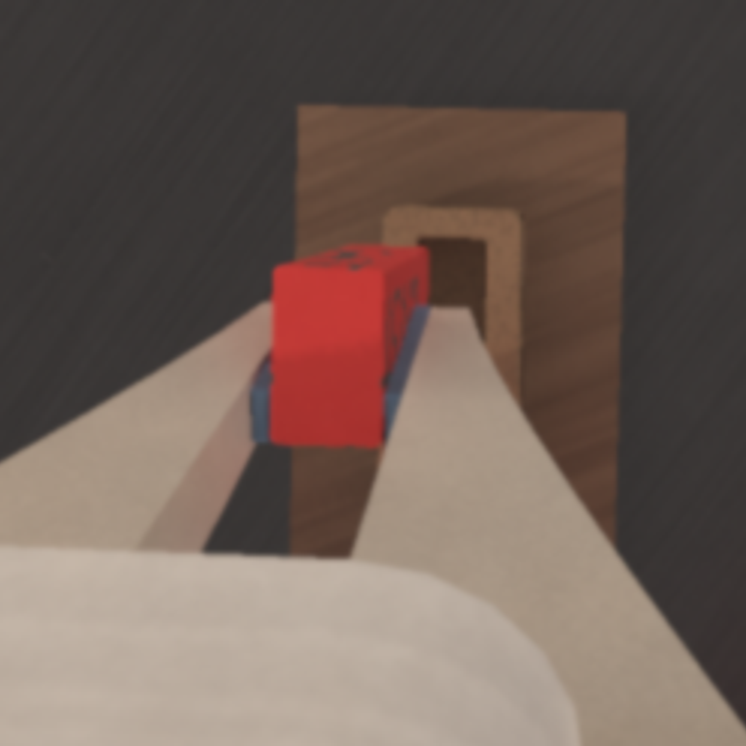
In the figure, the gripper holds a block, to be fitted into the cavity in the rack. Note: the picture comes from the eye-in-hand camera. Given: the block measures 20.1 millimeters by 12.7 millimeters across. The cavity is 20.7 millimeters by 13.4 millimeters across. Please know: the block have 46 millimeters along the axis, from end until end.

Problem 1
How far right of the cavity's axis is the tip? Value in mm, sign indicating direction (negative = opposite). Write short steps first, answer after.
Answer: Tip at x=386, y=311, cavity at x=451, y=292
Gap along the axis ≈ 44.1 mm
Pushed straight in, it lands at x=418, y=286
Its miss has a component of 32.9 px left
Scale that way ≈ 5.22 px/mm
Offset = 32.9 / 5.22 = 6.3 mm
Final answer: -6.3
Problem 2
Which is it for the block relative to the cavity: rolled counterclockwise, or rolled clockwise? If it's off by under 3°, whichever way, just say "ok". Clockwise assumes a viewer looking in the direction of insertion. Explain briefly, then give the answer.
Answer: Across its tip, its midline runs from x=384, y=377 to x=387, y=245
Matched to the cavity, that would run from x=384, y=377 to x=387, y=245
So it's rolled about 0°
Final answer: ok
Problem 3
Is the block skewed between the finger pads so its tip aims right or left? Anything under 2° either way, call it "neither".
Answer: neither
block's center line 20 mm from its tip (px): x=365, y=327
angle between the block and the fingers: 15°
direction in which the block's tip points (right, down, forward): [0.04, -0.03, 1.00]
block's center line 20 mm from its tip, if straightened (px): x=365, y=327
